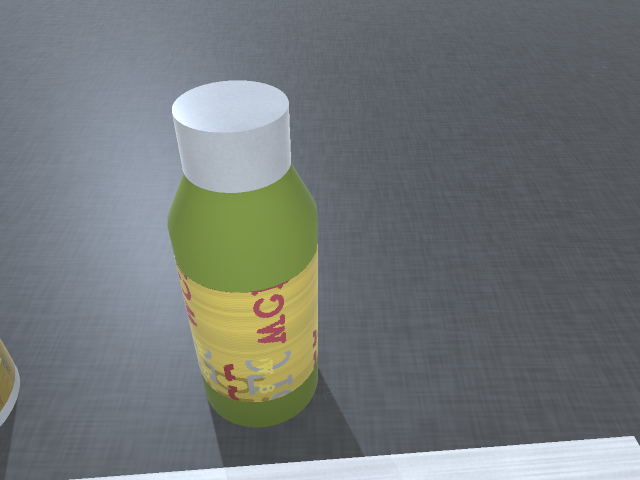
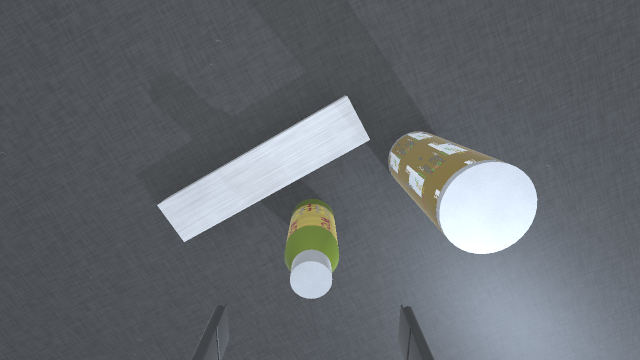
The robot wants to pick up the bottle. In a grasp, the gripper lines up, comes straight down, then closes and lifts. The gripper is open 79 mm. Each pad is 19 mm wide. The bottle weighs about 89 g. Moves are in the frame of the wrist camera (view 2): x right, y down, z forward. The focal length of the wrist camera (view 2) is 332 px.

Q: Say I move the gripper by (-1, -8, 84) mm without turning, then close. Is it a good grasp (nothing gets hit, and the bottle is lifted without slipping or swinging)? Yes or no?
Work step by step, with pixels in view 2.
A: Open fingertips: (259, 259) and (370, 260)
Their height above the table: 89 mm
Way in: clear.
The fingers overlap it by 19 mm from their tips.
Width at the pads: 28 mm
Once gripped, the pads press on it about 15° from head-on.
Weight: about 89 g
Center of mass: (312, 240), 4 mm horizontally from the middle of where it's gripped
The pads can hold that.
Answer: Yes
